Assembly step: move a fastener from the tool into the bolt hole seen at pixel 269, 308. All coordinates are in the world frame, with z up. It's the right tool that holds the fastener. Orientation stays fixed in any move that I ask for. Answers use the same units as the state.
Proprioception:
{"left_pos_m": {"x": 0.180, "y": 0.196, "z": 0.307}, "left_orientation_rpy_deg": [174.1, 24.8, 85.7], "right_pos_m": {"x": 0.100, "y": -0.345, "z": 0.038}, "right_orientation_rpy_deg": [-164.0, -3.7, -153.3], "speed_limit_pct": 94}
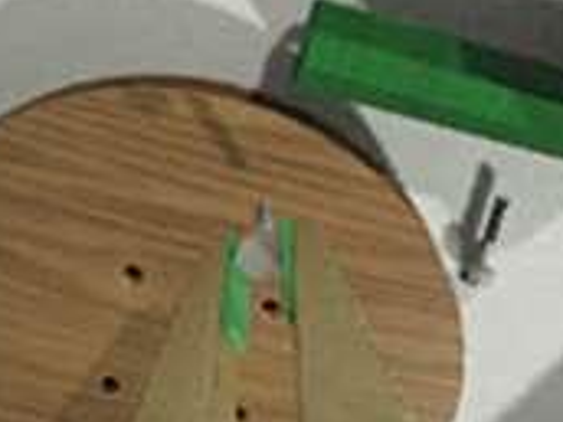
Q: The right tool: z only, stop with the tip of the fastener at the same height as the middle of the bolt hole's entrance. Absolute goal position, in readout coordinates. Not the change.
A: {"x": 0.100, "y": -0.345, "z": 0.031}
